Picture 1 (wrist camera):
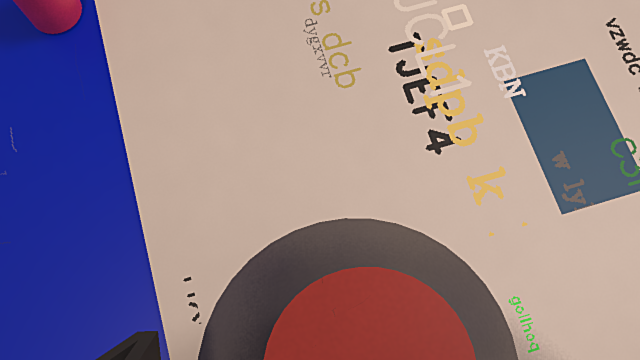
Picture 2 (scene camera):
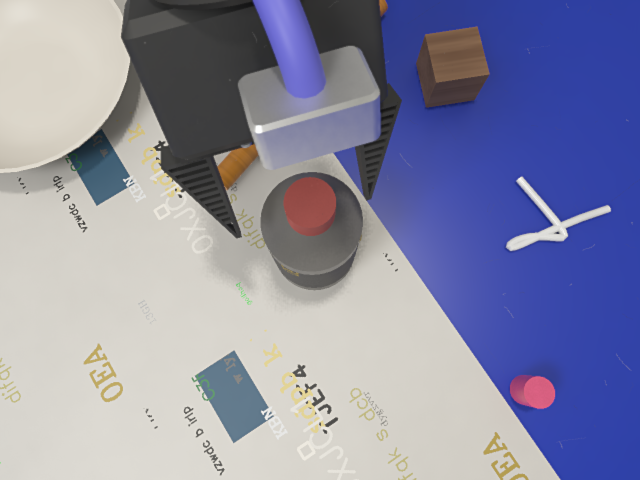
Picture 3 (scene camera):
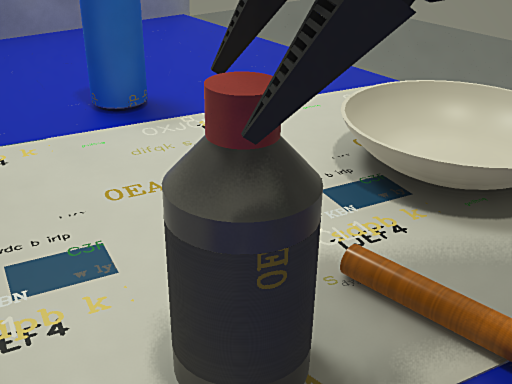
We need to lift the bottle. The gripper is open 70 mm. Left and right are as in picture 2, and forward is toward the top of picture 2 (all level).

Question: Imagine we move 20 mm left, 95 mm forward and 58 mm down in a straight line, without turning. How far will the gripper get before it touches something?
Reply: All the way
